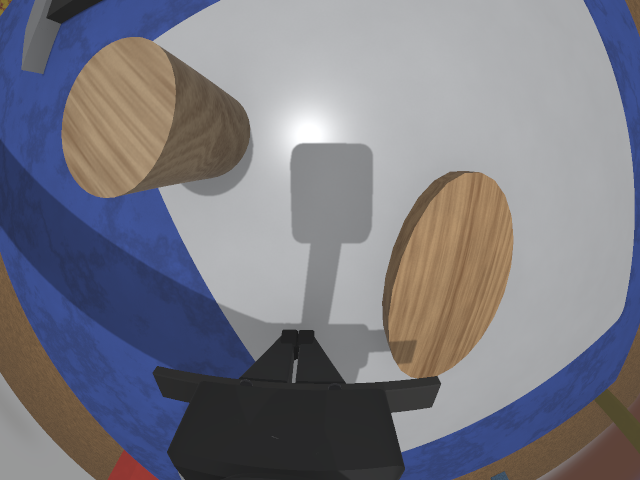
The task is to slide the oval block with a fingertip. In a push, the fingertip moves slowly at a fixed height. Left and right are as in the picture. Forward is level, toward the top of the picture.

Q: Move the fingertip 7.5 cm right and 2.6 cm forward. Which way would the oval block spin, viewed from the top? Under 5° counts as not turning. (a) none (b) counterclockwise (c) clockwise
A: a
